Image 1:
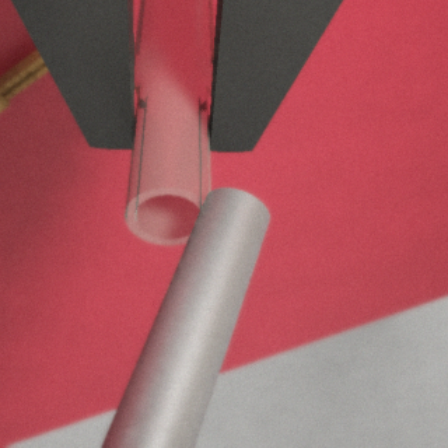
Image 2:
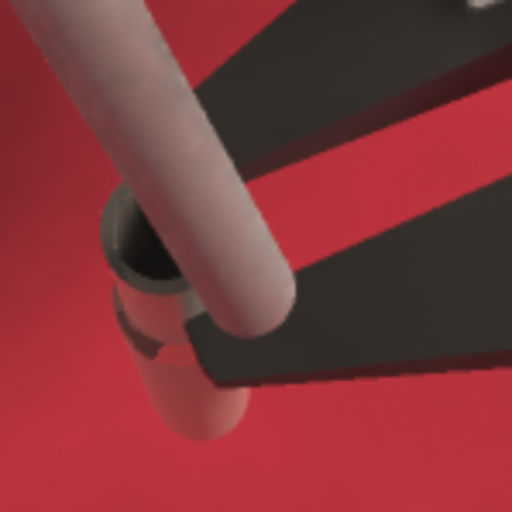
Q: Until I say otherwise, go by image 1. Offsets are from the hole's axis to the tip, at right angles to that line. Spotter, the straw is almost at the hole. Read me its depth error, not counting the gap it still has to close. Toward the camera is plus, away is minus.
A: +6 mm
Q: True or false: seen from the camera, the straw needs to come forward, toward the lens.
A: False
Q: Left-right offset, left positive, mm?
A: -11 mm
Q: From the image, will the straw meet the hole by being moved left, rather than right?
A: Yes
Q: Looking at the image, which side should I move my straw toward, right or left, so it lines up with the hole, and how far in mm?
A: Left, 11 mm
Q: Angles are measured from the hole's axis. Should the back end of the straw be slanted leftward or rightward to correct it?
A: It should be slanted rightward.
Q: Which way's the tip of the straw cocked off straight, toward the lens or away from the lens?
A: Toward
